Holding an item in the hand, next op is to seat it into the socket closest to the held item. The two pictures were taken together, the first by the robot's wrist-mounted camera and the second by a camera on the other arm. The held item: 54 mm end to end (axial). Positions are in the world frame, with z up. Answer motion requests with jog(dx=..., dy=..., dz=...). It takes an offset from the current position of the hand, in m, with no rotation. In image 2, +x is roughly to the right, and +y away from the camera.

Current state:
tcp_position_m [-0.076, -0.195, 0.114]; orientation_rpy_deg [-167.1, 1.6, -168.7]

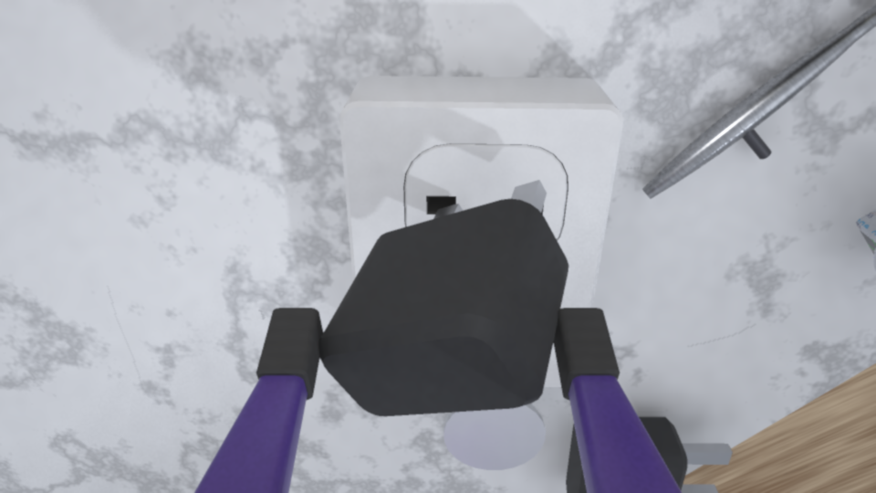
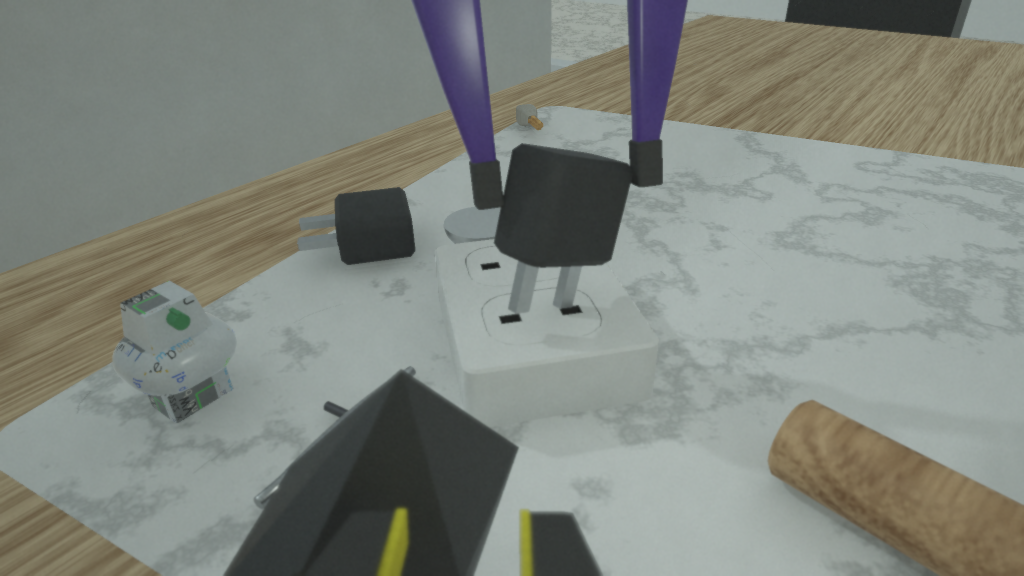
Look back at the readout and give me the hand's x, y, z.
[-0.076, -0.195, 0.114]
